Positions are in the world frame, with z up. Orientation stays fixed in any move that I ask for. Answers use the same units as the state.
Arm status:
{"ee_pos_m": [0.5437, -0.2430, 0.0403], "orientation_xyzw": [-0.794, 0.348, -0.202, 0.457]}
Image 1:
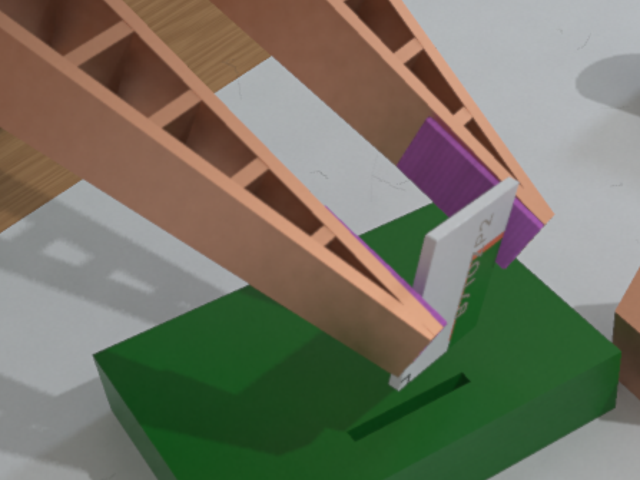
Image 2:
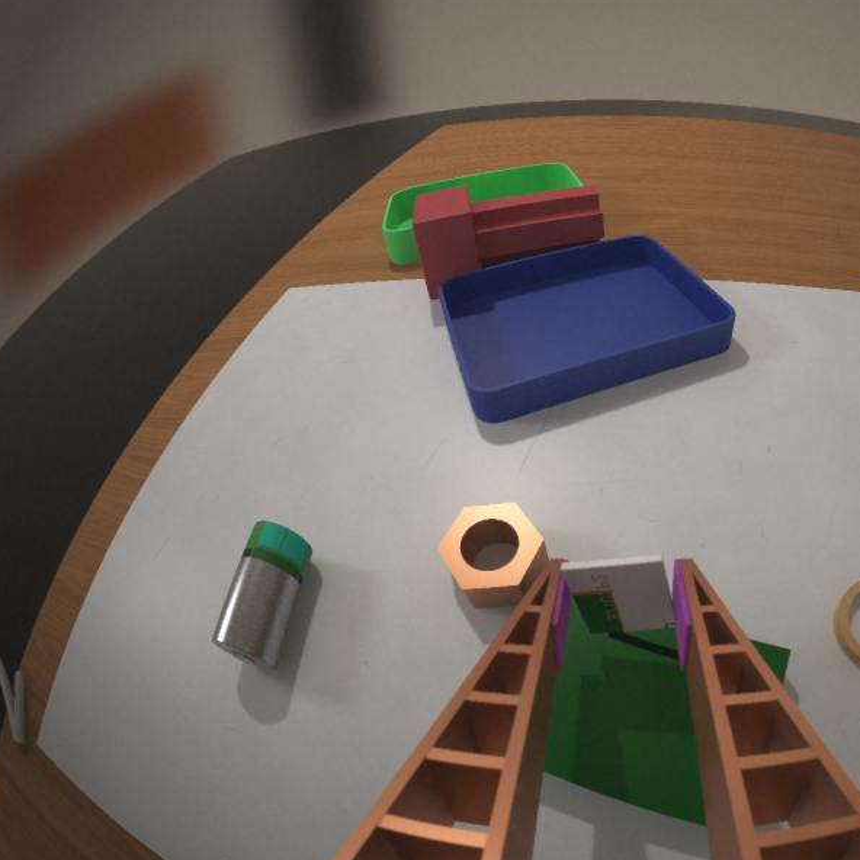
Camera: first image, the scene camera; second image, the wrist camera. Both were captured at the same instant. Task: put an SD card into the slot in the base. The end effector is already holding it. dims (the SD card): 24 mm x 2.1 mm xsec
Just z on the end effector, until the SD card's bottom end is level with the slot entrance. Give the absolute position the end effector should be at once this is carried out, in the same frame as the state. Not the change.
[0.5437, -0.2430, 0.0301]
